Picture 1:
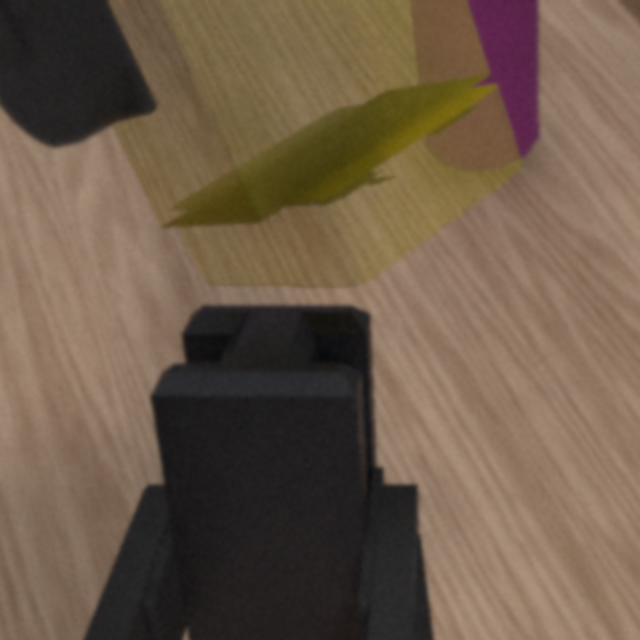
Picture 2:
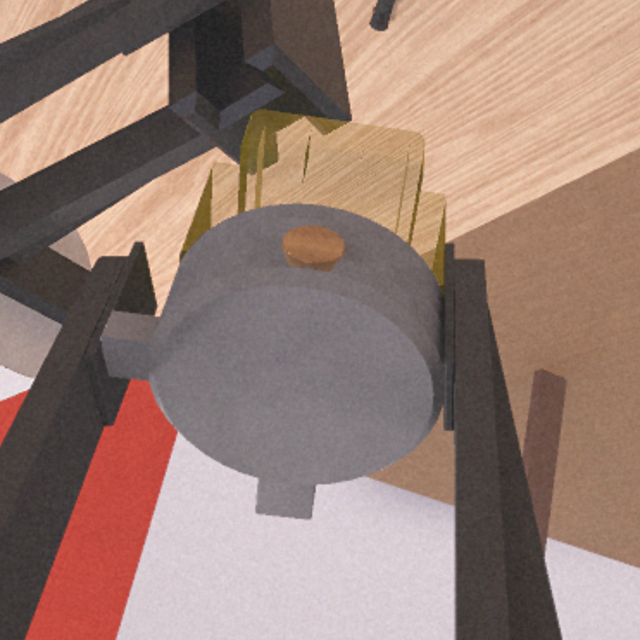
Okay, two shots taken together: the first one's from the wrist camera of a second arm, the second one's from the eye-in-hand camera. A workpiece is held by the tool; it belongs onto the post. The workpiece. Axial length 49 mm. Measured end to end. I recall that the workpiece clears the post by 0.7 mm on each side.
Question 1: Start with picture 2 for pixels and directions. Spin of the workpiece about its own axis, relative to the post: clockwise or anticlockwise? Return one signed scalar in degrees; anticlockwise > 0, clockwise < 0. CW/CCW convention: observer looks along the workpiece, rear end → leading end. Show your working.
Across its leading end, its midline runs from [247, 181] to [414, 204]
Matched to the post, that would run from [264, 228] to [401, 155]
So it's rolled about 41° clockwise
Answer: -41
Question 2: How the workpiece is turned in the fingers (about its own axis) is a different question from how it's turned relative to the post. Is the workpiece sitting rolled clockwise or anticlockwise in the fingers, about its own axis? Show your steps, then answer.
Across its leading end, its midline runs from [247, 181] to [414, 204]
Square in the fingers, that would run from [247, 192] to [415, 193]
So it's rolled about 9° clockwise
Answer: clockwise
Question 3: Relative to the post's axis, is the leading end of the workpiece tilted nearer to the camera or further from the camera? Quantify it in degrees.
16° further
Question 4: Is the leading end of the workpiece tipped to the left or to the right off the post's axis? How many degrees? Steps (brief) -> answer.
Leading end at [331, 193]
30 mm back along its center line: [311, 303]
If it were straight, that would be at [349, 339]
The difference has a component of 35.0 px to the left
At about 6.61 px/mm, that's 35.0 / 6.61 = 5.3 mm
Its rear end leans asin(5.3 / 30) = 10° that way, so its leading end points to the right
Answer: 10° right
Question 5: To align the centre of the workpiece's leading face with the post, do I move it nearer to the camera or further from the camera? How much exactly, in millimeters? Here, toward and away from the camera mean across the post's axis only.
6.9 mm nearer
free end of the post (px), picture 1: [266, 336]
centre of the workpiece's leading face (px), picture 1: [362, 226]
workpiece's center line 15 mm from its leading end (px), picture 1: [311, 100]
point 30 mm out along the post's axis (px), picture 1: [240, 70]
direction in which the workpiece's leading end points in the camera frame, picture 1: [0.33, 0.81, 0.49]
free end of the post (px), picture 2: [263, 122]
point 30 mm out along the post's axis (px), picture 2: [273, 259]
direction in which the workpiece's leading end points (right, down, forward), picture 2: [0.03, -0.60, 0.80]
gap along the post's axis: 11.6 mm
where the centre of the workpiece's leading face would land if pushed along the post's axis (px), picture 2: [324, 144]
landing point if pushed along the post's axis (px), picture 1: [367, 319]
